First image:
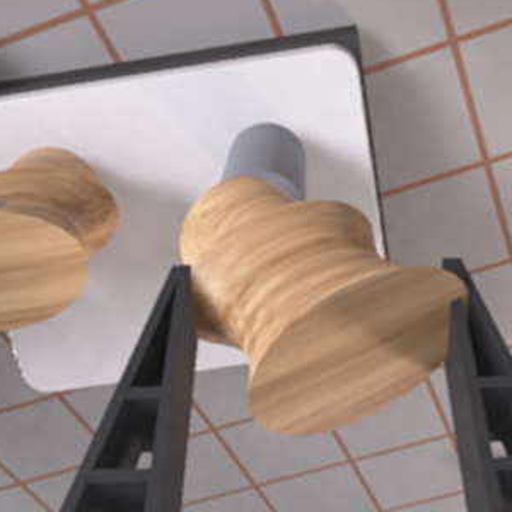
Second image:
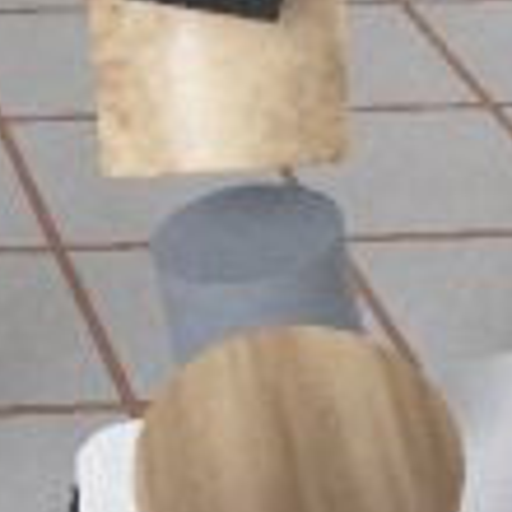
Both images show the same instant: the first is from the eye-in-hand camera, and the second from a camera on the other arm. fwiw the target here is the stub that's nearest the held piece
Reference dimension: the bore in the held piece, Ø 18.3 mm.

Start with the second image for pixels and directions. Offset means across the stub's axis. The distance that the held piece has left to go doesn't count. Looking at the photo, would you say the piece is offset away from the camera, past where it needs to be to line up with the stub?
No
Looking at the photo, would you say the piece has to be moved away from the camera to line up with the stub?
Yes
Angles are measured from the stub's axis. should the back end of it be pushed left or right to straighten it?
left
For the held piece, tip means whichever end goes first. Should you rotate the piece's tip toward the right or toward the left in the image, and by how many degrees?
Toward the right, 7°
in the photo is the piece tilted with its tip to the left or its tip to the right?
left
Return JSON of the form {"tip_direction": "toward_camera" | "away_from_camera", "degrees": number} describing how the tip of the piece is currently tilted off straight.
{"tip_direction": "toward_camera", "degrees": 28}
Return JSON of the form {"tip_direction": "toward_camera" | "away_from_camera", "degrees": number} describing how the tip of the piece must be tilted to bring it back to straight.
{"tip_direction": "away_from_camera", "degrees": 28}
